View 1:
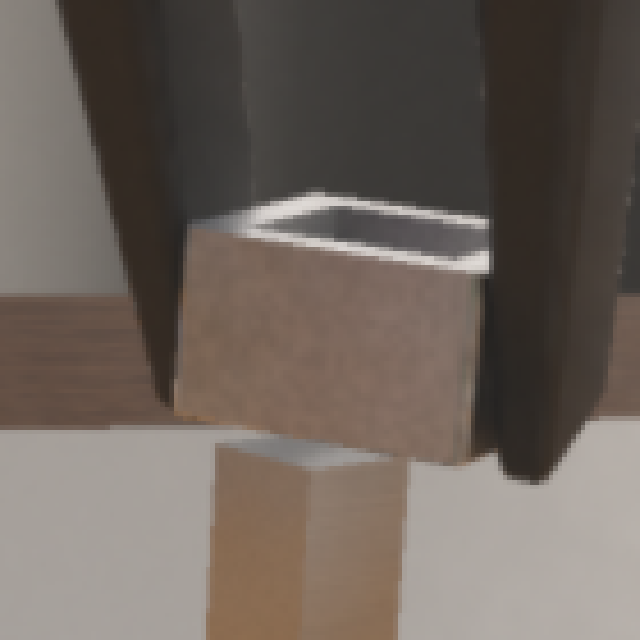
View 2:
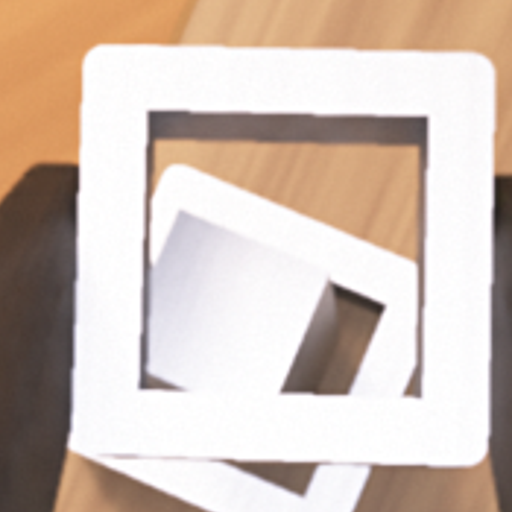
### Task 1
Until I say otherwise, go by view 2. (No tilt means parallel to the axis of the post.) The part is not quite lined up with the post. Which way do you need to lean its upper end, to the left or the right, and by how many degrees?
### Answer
To the left, 2°
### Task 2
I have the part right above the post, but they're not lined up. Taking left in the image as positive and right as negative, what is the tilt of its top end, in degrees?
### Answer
-2°
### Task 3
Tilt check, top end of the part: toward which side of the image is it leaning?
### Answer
Right
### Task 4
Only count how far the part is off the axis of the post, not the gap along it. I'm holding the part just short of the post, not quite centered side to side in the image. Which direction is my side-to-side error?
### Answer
Rightward.
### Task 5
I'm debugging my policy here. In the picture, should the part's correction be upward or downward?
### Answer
Downward
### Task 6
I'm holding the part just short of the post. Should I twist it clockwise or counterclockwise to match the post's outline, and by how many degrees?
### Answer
Clockwise, 22 degrees.
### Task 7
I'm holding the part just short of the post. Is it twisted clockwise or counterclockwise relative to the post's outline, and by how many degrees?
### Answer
Counterclockwise, 22 degrees.
